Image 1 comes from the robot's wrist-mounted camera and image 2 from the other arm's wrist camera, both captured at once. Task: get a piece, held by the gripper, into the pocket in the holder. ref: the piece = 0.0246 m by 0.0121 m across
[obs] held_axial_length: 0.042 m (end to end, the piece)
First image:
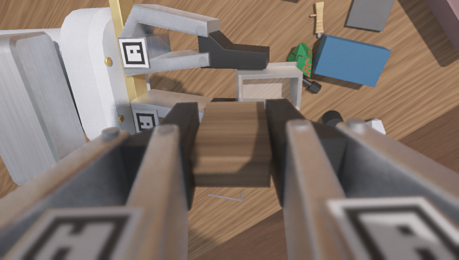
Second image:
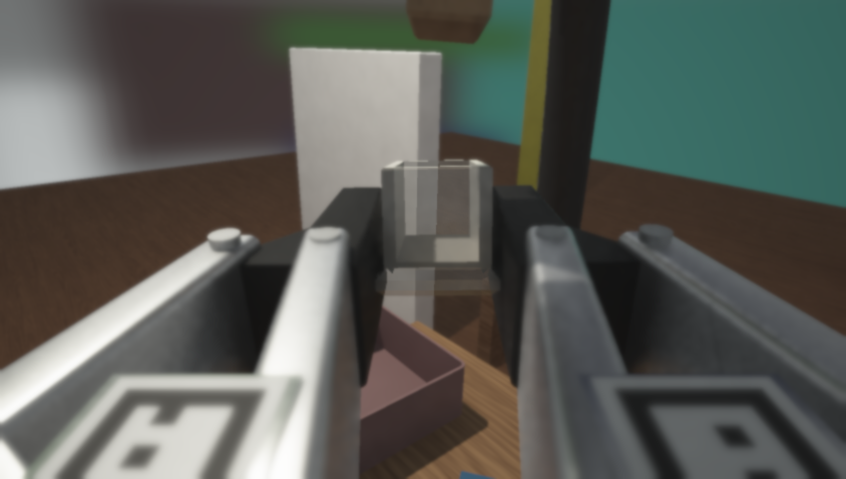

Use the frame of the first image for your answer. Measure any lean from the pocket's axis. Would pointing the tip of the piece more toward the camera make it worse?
Yes
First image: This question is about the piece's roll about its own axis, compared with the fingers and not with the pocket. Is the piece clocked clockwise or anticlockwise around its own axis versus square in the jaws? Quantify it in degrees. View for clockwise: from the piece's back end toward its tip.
0°
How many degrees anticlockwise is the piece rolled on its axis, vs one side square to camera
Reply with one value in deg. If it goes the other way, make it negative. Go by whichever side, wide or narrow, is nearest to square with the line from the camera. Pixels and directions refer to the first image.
6
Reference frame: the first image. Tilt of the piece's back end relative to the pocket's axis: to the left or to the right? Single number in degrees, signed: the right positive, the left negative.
-5
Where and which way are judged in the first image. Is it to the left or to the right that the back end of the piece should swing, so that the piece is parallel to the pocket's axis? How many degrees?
Right, 5°
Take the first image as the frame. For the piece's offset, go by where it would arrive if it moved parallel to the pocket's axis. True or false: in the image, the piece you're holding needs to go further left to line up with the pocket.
False
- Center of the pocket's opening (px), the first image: (270, 93)
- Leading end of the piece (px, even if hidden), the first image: (235, 113)
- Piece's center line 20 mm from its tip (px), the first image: (233, 137)
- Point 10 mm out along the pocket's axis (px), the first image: (273, 99)
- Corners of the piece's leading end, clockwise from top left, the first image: (209, 103), (261, 102), (261, 123), (210, 123)
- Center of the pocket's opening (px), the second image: (436, 163)
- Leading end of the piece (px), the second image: (446, 32)
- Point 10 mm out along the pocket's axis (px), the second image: (436, 114)
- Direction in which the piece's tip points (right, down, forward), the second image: [-0.08, 0.96, 0.26]
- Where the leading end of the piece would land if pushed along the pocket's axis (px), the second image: (447, 167)
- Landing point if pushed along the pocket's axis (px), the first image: (234, 98)
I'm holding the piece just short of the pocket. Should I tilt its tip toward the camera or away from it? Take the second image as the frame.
Toward the camera.
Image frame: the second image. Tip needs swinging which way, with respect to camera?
Toward the camera.
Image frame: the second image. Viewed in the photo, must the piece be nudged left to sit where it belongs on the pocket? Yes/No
Yes
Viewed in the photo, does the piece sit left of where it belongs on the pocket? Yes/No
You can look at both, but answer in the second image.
No
